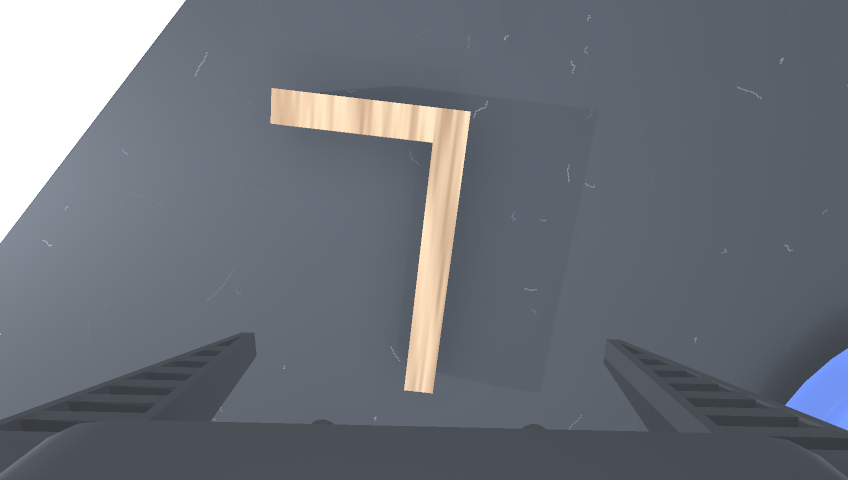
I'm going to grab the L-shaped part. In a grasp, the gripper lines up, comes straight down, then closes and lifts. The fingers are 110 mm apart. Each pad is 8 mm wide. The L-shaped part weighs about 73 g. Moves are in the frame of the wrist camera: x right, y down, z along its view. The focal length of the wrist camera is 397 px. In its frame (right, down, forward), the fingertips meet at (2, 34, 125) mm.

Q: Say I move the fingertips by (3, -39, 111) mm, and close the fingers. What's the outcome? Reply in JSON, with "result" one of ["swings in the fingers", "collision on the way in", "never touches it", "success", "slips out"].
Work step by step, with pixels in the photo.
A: Open fingertips: (340, 230) and (525, 233)
Their height above the table: 12 mm
Way in: clear.
The fingers overlap it by 16 mm from their tips.
Width at the pads: 18 mm
Once gripped, the pads press on it about 5° from head-on.
Weight: about 73 g
Center of mass: (409, 211), 20 mm horizontally from the middle of where it's gripped
The pads can hold that.
Answer: {"result": "success"}
